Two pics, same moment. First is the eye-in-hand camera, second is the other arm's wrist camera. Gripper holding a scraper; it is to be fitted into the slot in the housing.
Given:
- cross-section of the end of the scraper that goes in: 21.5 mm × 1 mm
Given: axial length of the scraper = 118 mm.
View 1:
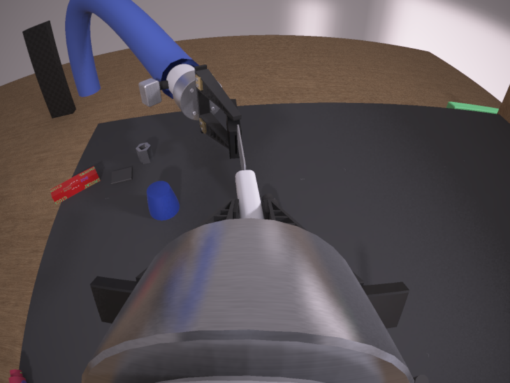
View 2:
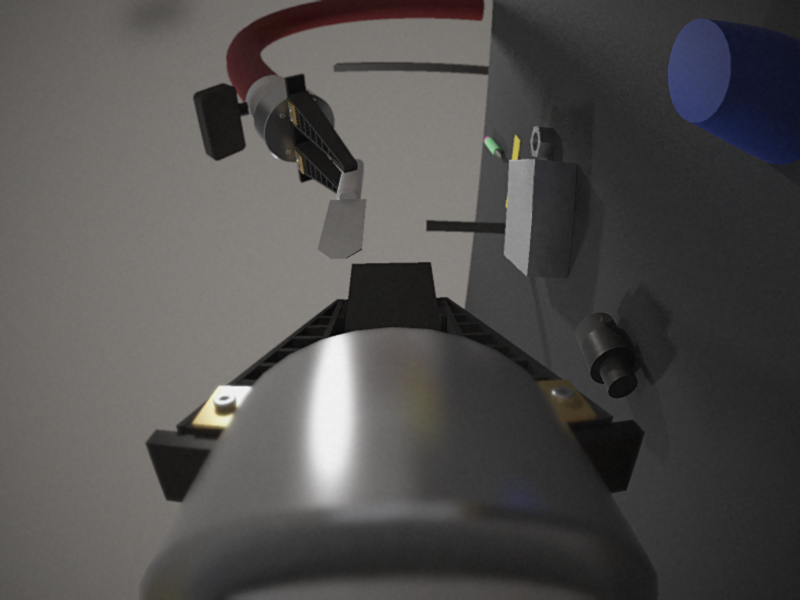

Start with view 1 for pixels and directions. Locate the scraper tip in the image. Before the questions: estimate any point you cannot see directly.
x=237, y=130
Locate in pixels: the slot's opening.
x=236, y=144
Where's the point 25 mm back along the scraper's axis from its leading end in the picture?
x=240, y=146
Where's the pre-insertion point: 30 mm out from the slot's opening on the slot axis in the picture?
x=238, y=163
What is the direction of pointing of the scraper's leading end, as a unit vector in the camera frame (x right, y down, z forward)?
[-0.13, -0.68, 0.72]
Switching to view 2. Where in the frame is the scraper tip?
x=338, y=258
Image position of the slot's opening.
x=390, y=274
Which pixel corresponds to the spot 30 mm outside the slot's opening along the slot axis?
x=389, y=239
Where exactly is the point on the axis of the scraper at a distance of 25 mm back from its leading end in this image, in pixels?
x=342, y=232
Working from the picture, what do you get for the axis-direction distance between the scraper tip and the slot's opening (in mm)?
14.5
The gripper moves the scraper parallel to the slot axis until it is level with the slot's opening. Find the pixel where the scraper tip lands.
x=335, y=276
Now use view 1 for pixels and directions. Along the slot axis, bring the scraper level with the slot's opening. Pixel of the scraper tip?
x=236, y=123
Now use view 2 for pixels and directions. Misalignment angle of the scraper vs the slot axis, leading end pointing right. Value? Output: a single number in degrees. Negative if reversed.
0
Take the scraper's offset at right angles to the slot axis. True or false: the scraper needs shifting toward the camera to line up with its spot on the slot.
True
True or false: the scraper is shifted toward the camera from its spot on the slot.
False
